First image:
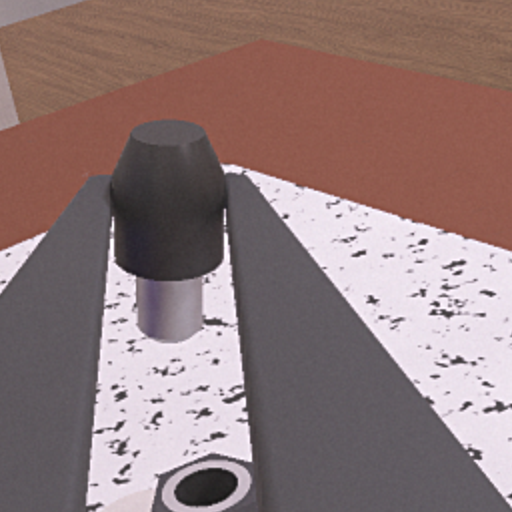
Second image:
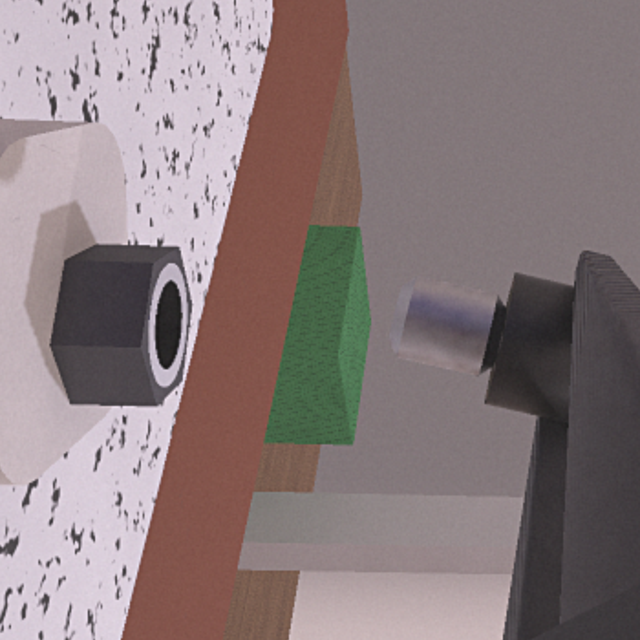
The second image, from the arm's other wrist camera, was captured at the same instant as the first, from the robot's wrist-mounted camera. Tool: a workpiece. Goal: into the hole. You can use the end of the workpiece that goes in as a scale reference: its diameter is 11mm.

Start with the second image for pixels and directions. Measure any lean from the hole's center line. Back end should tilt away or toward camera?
toward
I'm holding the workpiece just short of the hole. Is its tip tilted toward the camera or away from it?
Toward the camera.
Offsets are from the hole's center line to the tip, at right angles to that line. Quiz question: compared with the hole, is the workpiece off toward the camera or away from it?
Away from it
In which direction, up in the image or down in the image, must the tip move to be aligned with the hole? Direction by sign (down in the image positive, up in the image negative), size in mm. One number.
+2.2
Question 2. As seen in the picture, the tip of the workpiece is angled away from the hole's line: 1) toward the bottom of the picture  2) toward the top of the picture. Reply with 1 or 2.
2
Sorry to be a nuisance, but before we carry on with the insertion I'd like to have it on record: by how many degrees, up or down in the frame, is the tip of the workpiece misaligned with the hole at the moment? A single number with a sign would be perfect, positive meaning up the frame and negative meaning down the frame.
+11°
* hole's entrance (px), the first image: (206, 487)
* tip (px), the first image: (170, 332)
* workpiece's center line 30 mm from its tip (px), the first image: (168, 164)
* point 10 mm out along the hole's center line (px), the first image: (194, 437)
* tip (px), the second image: (396, 313)
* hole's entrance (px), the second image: (168, 324)
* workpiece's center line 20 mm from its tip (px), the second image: (544, 347)
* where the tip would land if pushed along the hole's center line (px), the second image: (179, 307)
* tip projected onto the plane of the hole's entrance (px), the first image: (202, 472)
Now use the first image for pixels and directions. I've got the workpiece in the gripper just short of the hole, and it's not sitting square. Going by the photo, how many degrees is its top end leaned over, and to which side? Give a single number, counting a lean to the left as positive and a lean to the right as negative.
-11°
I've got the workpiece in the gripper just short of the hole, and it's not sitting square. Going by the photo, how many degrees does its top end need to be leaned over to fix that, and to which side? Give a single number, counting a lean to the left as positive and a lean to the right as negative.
11°
